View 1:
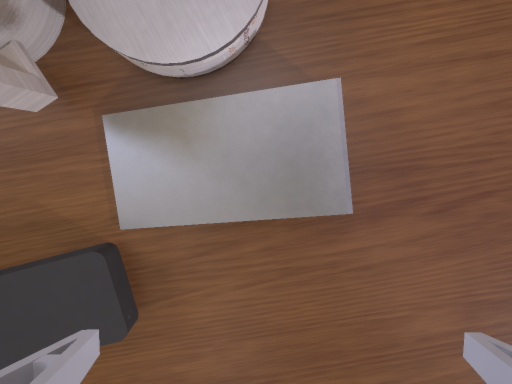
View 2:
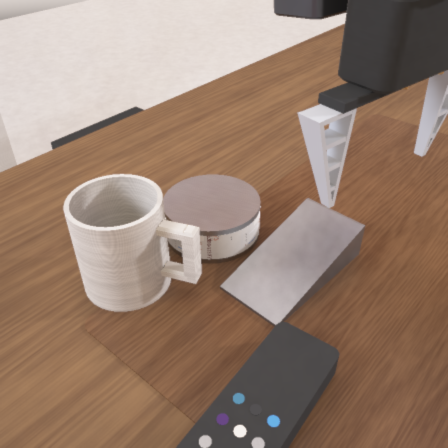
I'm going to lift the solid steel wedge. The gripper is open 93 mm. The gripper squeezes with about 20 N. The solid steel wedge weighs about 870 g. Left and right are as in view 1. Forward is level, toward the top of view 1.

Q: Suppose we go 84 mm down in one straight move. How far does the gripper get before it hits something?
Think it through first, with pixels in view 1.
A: Path of the gripper's tip: (281, 343) to (269, 253)
Height above the table: 103 mm to 18 mm
Nothing is in the way.
Answer: All the way
